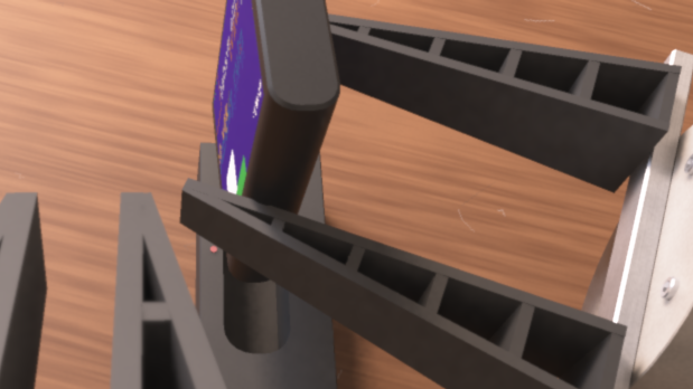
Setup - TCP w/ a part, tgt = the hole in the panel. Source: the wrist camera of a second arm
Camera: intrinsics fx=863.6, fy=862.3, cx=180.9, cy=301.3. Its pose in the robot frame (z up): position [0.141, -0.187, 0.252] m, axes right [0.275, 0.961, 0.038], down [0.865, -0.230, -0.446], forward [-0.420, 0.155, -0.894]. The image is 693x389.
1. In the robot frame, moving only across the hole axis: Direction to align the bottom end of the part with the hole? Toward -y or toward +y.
+y
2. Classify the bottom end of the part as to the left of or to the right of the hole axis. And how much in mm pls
left, 7.0 mm
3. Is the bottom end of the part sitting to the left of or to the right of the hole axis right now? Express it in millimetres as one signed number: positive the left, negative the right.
7.0
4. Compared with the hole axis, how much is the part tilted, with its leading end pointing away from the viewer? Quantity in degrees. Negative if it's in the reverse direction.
2.4
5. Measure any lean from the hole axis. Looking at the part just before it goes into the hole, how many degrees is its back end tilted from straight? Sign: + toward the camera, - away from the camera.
+2.4°
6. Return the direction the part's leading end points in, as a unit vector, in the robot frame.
[-0.05, 0.00, -1.00]
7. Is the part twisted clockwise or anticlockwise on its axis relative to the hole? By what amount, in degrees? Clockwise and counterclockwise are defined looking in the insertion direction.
anticlockwise, 4.7°
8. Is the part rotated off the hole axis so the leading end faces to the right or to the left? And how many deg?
left, 1.2°
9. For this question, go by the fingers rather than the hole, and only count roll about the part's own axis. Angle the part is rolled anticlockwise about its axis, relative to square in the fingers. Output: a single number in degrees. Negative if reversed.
27.2
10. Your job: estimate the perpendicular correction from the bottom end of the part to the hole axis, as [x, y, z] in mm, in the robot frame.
[8.0, 3.7, 0.0]
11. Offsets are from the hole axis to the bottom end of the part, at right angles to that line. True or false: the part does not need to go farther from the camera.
True
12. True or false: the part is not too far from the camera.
False
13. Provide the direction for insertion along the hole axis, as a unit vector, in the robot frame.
[0.00, 0.00, -1.00]
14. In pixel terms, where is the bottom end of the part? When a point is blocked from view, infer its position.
(243, 183)
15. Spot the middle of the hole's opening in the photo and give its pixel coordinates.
(254, 250)
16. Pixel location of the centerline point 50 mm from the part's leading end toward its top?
(269, 66)
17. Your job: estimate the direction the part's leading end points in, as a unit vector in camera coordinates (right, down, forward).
[-0.05, 0.41, 0.91]
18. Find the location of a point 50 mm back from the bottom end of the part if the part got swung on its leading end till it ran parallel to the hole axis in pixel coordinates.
(266, 58)
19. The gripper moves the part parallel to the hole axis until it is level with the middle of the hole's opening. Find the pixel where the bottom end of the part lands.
(235, 231)
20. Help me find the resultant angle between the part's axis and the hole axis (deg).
2.7°
